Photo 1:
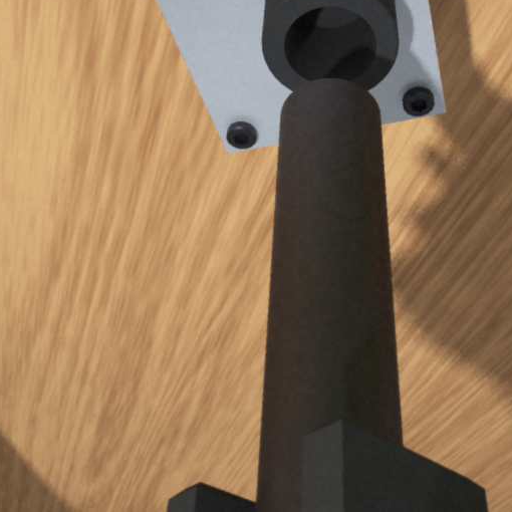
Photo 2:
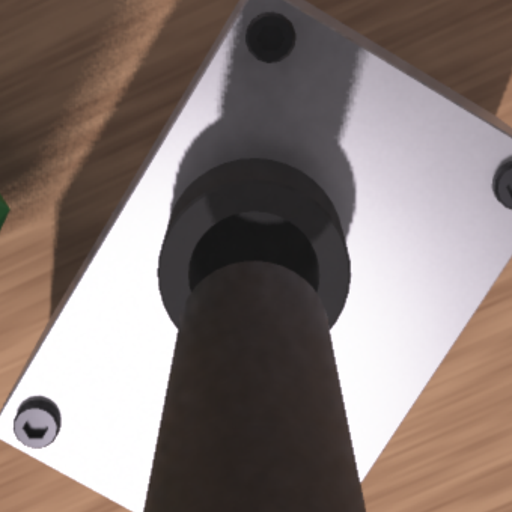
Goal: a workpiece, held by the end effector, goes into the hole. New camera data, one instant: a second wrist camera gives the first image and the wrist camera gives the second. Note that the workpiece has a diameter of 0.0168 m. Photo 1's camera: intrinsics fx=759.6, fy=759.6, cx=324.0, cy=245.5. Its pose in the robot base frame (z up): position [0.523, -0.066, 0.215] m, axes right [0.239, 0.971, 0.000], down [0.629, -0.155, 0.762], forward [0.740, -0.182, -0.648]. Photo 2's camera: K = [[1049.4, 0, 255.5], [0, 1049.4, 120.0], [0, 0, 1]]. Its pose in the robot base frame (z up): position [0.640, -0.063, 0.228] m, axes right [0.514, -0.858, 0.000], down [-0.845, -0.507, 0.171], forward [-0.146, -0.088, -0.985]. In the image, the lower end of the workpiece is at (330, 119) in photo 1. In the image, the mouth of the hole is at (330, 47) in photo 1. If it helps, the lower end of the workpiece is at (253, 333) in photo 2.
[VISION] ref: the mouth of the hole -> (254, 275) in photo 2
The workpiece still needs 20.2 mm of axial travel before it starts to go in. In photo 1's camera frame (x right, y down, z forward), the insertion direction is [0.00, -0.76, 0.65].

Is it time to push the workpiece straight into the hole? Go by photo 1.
Yes. It's lined up and straight, so slide it straight in.
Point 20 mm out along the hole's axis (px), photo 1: (330, 118)
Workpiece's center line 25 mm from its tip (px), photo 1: (330, 231)
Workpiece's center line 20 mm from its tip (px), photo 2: (253, 414)
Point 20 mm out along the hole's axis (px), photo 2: (253, 332)
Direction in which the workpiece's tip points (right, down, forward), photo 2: [0.00, -0.17, 0.99]
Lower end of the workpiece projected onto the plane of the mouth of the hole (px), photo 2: (253, 276)
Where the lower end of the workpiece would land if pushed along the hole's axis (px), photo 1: (330, 47)
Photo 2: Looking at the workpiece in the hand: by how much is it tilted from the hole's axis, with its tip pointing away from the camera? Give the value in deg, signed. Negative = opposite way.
0
